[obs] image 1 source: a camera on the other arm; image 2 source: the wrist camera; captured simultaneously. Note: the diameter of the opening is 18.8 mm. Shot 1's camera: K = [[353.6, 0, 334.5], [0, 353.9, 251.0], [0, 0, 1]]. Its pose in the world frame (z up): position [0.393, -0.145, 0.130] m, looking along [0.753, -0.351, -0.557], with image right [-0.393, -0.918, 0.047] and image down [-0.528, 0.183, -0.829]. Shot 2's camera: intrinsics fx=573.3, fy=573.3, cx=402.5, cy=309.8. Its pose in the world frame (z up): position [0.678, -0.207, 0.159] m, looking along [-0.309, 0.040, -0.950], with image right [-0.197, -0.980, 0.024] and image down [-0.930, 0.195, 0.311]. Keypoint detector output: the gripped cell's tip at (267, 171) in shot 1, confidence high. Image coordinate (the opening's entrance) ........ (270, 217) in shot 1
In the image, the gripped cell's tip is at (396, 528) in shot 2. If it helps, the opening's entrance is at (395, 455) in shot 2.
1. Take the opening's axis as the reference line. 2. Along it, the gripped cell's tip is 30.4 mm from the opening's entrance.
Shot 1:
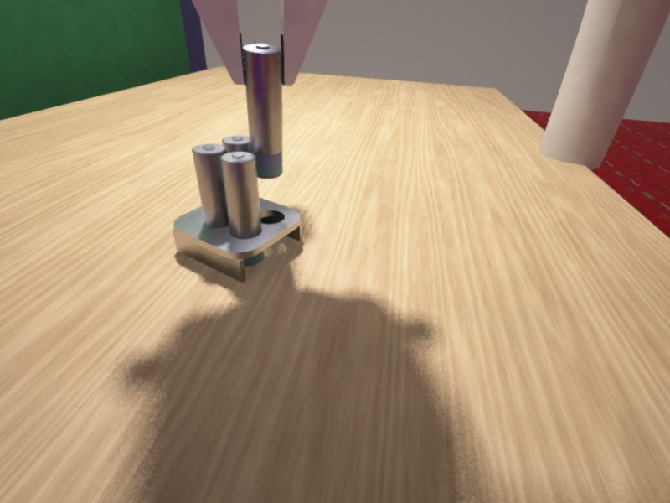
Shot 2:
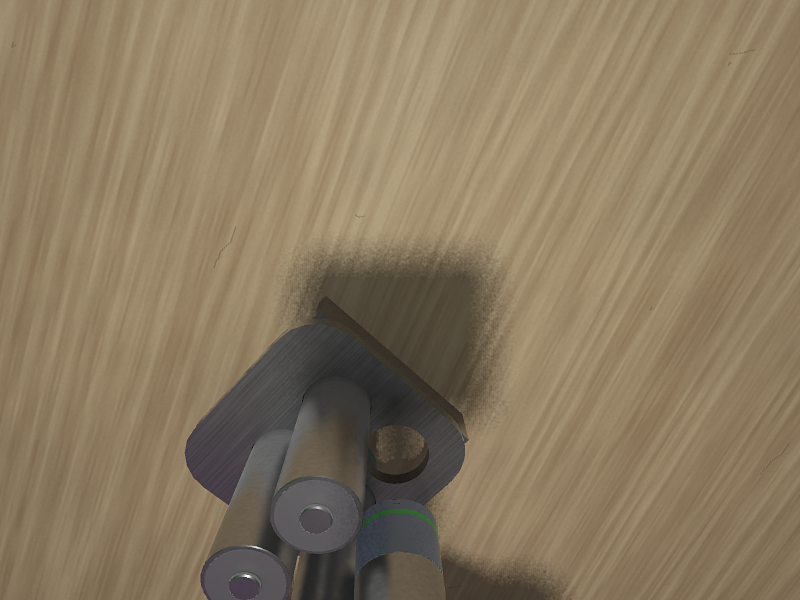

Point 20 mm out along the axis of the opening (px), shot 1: (268, 188)
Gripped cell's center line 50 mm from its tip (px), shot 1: (263, 81)
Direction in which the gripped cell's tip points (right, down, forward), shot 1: [-0.09, 0.76, 0.64]
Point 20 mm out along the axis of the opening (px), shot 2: (396, 499)
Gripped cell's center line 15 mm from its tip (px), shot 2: (399, 584)
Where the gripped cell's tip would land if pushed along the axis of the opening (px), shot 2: (395, 455)
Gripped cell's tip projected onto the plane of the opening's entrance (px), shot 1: (270, 217)
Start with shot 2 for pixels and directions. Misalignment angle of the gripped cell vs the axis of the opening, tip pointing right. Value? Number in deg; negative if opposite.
-1
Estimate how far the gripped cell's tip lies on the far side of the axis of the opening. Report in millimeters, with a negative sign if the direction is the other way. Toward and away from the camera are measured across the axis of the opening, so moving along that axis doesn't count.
0
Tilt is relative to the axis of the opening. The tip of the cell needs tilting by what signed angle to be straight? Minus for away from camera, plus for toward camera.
-7°
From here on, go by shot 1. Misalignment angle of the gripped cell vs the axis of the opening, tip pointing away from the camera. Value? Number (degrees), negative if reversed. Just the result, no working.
+7
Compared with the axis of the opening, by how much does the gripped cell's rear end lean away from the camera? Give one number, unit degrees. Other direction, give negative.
-7
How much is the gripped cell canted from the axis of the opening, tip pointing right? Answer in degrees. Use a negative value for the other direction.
-1
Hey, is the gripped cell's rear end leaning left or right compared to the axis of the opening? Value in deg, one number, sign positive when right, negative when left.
+1
